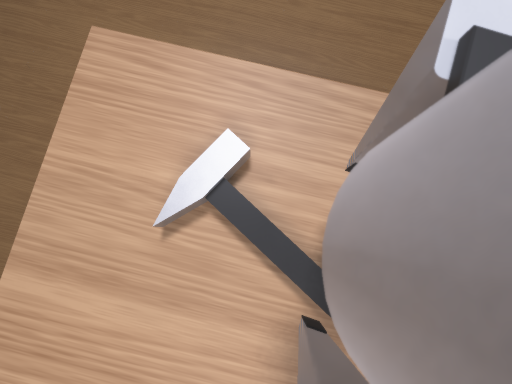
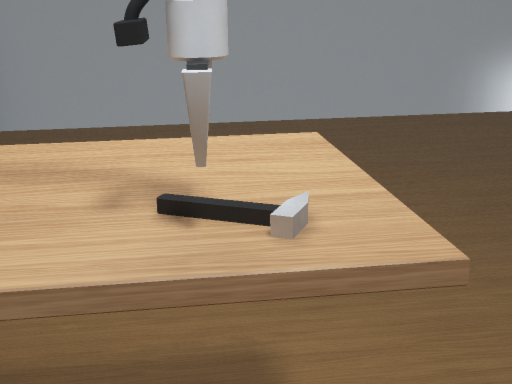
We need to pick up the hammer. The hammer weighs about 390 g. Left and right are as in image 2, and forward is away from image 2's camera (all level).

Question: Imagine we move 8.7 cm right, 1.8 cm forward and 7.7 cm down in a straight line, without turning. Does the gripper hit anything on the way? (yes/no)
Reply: yes
